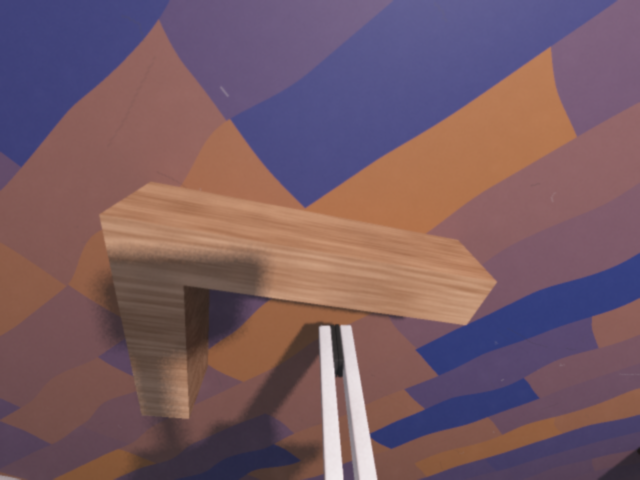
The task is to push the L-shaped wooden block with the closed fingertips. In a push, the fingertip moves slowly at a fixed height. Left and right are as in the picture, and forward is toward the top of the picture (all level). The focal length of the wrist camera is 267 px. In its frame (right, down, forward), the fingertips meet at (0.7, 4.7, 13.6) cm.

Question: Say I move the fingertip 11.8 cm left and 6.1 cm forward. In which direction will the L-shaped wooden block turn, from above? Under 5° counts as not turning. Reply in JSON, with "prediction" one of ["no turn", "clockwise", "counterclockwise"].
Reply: {"prediction": "clockwise"}

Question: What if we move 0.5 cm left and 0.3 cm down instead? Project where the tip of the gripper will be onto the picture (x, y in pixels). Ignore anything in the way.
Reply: (324, 328)

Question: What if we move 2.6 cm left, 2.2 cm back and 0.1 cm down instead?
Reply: (286, 359)

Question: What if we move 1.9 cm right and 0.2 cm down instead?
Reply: (371, 328)

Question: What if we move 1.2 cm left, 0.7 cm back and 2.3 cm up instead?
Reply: (312, 385)

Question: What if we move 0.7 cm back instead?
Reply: (334, 342)
